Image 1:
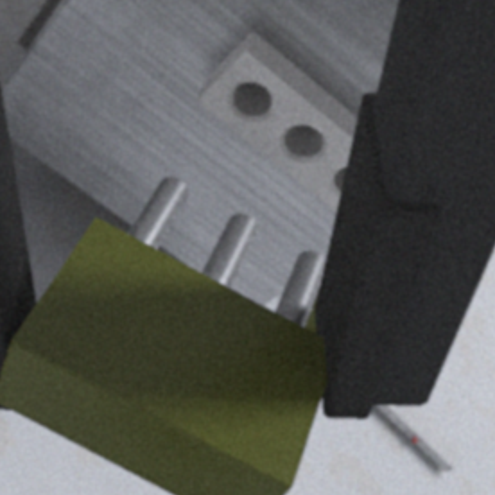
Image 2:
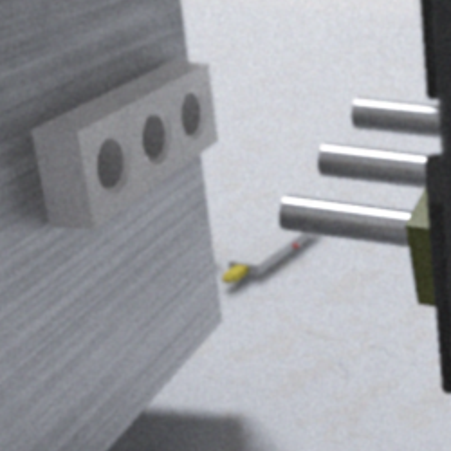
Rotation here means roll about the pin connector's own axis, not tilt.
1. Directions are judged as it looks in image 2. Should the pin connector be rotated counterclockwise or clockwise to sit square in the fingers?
counterclockwise
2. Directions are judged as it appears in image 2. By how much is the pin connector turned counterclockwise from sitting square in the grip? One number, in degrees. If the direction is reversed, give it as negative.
-19
